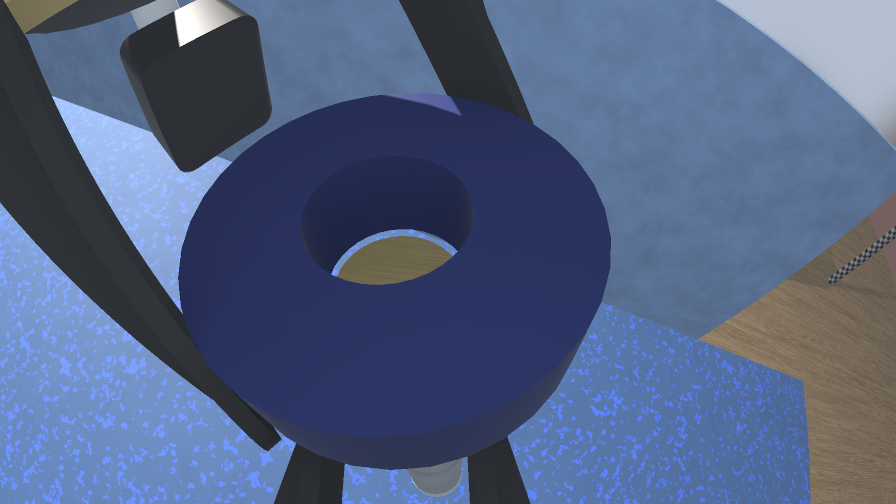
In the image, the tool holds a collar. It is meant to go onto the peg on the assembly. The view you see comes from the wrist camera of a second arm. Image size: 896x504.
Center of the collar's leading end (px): (398, 283)
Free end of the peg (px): (398, 286)
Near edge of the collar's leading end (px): (435, 465)
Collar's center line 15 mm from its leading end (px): (386, 216)
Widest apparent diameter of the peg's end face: 132 px
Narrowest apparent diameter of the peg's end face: 109 px
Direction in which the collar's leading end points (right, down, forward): [0.00, 0.61, 0.79]
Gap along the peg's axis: 1.0 mm
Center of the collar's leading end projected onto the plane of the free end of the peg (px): (398, 287)
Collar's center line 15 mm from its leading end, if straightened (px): (386, 216)
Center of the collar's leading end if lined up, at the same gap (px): (397, 283)
